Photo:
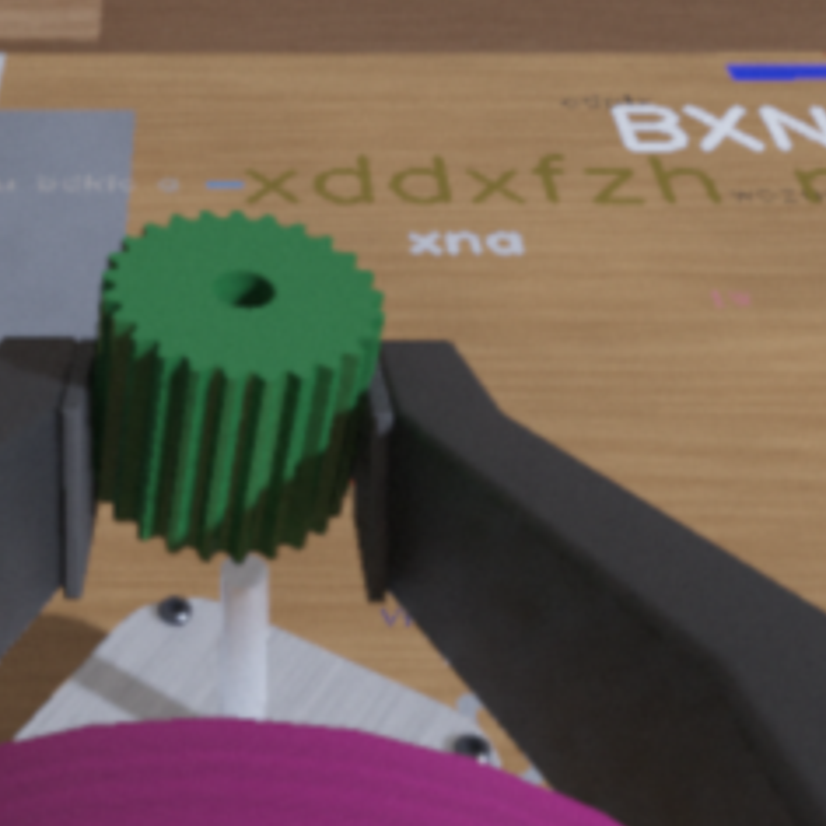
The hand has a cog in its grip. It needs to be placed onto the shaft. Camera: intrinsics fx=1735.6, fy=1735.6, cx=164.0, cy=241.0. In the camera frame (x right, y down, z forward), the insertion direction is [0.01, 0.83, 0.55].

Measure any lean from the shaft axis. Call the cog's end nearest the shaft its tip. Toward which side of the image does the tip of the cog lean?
Left
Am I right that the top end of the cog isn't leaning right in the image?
No
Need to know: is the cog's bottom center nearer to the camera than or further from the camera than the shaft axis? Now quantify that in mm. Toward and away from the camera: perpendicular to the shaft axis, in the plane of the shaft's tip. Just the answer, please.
7 mm nearer
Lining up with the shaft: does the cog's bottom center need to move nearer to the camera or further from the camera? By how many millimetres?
7 mm further
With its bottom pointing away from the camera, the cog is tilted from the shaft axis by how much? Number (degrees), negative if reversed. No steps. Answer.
+1
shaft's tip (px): (244, 571)
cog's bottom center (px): (216, 468)
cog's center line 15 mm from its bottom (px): (234, 353)
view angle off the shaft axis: 46 degrees
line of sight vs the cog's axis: 48 degrees
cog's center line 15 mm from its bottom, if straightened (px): (217, 350)
